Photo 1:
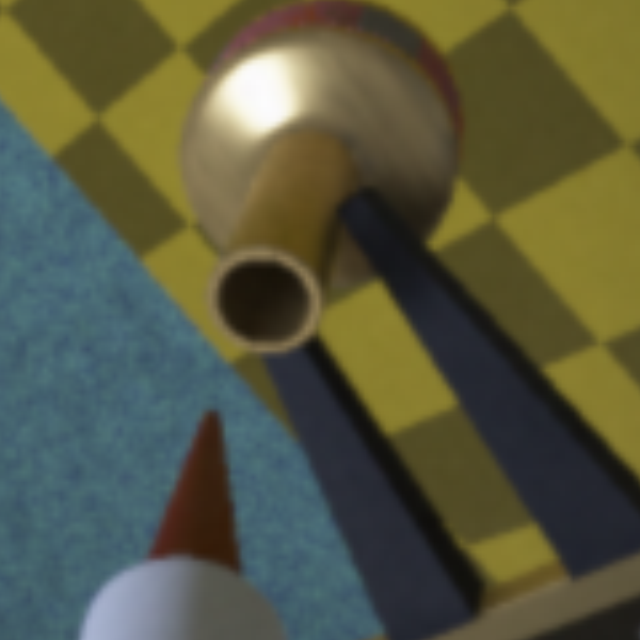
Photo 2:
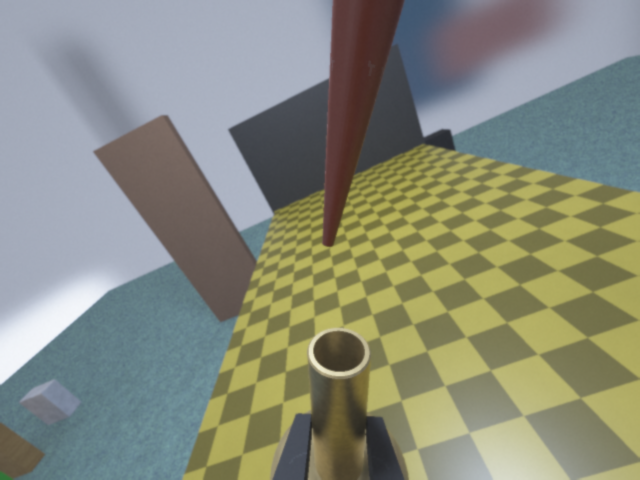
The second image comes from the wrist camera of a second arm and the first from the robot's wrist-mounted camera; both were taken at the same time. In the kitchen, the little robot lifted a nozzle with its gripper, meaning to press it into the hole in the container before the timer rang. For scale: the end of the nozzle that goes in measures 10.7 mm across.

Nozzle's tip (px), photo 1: (211, 418)
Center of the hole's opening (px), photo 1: (263, 301)
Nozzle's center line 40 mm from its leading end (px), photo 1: (188, 615)
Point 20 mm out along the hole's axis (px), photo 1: (236, 375)
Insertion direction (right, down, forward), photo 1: [0.31, -0.36, 0.88]
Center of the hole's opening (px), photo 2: (338, 349)
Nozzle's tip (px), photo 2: (327, 244)
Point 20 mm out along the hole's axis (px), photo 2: (338, 276)
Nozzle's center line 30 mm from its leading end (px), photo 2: (359, 51)
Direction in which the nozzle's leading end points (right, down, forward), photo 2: [-0.13, 0.88, 0.46]
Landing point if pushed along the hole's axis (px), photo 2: (329, 351)
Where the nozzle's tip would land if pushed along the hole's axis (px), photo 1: (252, 312)

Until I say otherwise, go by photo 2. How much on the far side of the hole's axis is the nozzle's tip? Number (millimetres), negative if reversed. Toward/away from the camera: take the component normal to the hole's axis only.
-0.4

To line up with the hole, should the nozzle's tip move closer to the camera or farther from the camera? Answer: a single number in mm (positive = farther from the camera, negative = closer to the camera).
0.4

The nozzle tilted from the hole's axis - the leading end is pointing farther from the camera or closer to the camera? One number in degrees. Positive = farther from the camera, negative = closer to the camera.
1

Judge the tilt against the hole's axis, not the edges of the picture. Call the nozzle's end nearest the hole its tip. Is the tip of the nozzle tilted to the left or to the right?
The tip is tilted to the left.

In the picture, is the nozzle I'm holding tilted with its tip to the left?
Yes

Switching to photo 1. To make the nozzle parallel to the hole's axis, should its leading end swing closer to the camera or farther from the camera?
Closer

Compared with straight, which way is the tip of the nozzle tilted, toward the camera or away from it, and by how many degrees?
Away from the camera, 7°
